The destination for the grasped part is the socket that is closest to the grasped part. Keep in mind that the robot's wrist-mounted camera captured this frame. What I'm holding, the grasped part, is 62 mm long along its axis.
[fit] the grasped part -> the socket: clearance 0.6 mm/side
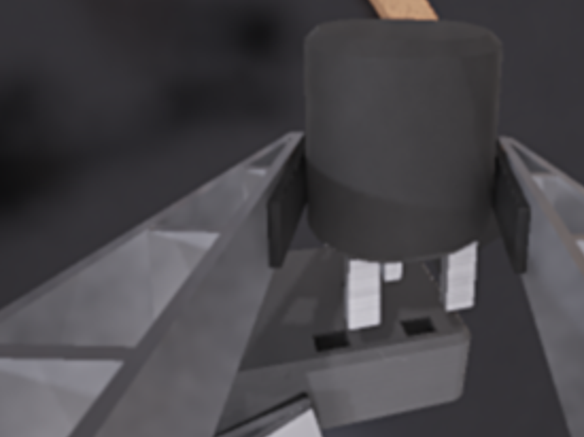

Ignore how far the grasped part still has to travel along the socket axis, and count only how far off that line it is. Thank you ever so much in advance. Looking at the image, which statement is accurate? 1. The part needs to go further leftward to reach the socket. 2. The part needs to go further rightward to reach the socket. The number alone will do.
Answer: 1
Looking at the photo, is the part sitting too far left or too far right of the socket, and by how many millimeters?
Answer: Too far right, 7 mm
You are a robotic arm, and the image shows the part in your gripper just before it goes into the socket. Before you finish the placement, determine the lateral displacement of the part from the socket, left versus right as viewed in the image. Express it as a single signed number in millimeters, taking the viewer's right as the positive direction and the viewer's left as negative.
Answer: +7 mm
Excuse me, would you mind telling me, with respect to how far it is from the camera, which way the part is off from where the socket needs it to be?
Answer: Too near the camera
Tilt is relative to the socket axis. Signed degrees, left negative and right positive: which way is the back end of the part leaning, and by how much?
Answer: -4°
